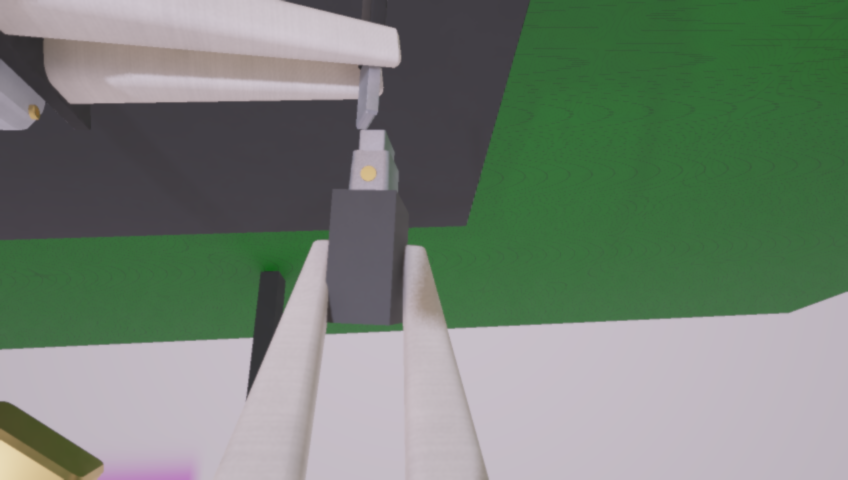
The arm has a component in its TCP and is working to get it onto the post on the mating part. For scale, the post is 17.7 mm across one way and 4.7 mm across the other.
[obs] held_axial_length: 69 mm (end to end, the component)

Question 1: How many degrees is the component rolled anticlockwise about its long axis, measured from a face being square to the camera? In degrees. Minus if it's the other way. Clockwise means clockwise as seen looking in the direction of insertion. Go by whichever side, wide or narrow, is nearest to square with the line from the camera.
12
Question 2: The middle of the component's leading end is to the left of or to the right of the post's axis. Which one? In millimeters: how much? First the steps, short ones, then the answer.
Leading end at [378, 141], post at [366, 122]
Gap along the axis ≈ 8.5 mm
Pushed straight on, it lands at [379, 120]
Its miss has a component of 13.1 px to the right
Scale that way ≈ 2.58 px/mm
Offset = 13.1 / 2.58 = 5.1 mm
Final answer: 5.1 mm right
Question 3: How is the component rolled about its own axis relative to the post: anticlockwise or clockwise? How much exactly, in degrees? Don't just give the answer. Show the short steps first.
Across its leading end, its midline runs from [366, 141] to [390, 141]
Matched to the post, that would run from [366, 139] to [390, 143]
So it's rolled about 26° anticlockwise
Final answer: 26° anticlockwise
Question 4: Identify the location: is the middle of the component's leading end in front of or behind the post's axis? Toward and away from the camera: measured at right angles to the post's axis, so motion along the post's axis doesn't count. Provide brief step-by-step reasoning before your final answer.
Leading end at [378, 141], post at [366, 122]
Gap along the axis ≈ 8.5 mm
Pushed straight on, it lands at [379, 120]
Its miss has a component of 2.7 px toward the viewer
Scale that way ≈ 1.07 px/mm
Offset = 2.7 / 1.07 = 2.5 mm
Final answer: In front
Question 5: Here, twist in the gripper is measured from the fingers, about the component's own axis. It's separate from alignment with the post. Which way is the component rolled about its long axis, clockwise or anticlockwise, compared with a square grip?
Anticlockwise
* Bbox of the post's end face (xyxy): [356, 112, 377, 130]
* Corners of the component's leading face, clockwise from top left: [359, 129], [385, 129], [394, 152], [372, 151]
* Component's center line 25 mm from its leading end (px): [374, 204]
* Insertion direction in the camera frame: [0.04, -0.99, 0.16]
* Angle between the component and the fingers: 36°
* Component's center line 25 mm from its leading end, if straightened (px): [374, 204]
